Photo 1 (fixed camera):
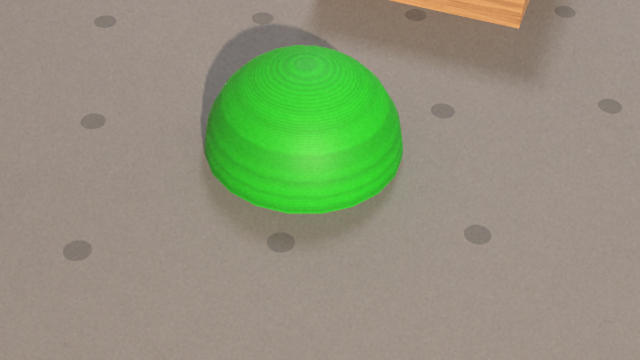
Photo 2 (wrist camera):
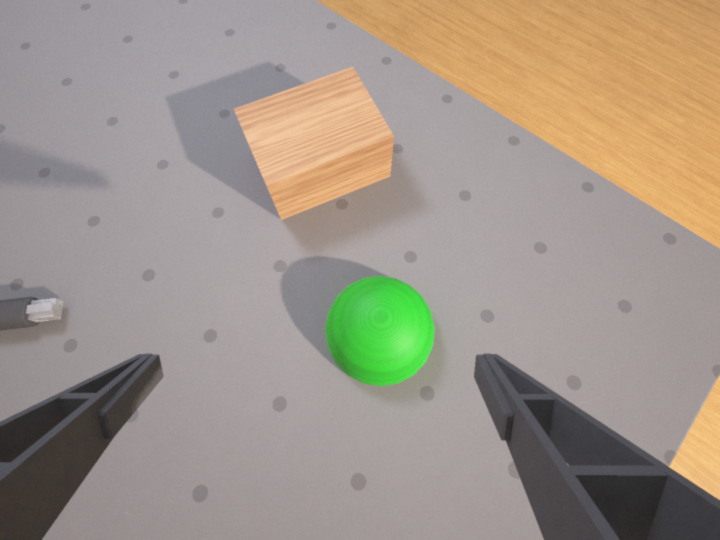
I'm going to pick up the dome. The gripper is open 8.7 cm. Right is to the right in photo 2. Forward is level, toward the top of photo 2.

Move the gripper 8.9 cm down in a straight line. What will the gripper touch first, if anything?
Nothing
